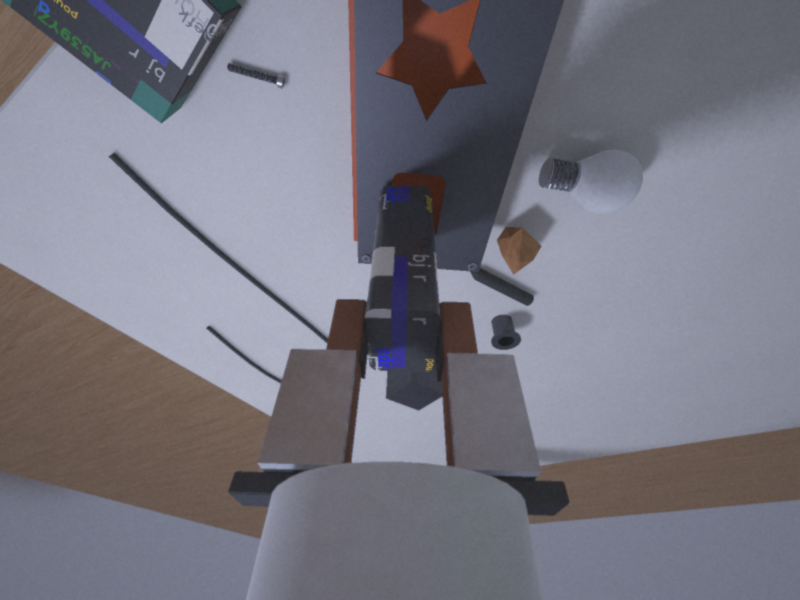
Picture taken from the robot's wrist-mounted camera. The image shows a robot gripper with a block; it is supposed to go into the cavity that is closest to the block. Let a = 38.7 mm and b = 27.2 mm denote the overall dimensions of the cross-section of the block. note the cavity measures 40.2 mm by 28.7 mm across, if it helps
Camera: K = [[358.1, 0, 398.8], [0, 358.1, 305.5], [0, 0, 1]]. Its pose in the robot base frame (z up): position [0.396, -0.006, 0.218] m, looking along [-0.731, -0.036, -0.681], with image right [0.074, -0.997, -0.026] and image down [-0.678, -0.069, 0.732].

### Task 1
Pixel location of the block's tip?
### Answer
(405, 217)
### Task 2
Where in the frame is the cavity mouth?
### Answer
(415, 207)
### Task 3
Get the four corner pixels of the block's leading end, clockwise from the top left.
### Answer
(380, 185), (432, 186), (427, 246), (381, 245)
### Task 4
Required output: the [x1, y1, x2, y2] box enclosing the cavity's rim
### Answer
[388, 171, 447, 238]
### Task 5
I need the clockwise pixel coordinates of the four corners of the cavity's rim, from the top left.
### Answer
(392, 171), (447, 176), (435, 238), (388, 235)
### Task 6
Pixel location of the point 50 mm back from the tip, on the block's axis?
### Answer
(403, 276)
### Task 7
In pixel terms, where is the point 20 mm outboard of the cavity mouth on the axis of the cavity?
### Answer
(416, 228)
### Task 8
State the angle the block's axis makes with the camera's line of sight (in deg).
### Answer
32°
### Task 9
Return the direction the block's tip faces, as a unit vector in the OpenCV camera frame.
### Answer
[0.03, -0.72, 0.69]
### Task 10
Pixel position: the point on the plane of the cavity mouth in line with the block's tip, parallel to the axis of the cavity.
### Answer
(405, 213)
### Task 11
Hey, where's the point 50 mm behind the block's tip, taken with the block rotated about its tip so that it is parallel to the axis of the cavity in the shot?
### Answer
(403, 278)
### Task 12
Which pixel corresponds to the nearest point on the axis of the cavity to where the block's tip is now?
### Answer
(415, 212)
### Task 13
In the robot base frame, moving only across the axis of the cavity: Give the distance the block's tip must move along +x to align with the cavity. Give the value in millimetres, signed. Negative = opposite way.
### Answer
4.2
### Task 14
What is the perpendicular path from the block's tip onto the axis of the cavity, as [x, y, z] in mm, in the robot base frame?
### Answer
[4.2, -5.6, 0.0]
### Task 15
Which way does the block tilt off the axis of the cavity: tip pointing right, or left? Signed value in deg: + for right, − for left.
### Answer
0
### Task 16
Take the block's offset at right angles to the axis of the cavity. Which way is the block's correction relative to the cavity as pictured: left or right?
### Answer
Right
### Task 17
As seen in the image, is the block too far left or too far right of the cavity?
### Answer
Too far left
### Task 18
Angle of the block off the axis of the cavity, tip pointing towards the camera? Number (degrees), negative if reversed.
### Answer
-1
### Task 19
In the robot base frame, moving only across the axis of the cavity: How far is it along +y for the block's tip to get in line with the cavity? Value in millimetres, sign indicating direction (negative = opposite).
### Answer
-5.6
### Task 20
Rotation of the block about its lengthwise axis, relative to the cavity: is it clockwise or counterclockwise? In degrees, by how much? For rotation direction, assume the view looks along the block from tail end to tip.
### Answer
counterclockwise, 4°
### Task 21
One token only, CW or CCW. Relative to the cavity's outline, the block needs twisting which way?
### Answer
CW
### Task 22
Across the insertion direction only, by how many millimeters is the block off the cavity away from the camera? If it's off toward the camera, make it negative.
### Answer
+3.7 mm
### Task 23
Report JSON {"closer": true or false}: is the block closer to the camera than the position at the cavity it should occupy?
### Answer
{"closer": false}
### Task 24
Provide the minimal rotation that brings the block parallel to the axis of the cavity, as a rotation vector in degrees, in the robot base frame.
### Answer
[0, -1, 0]
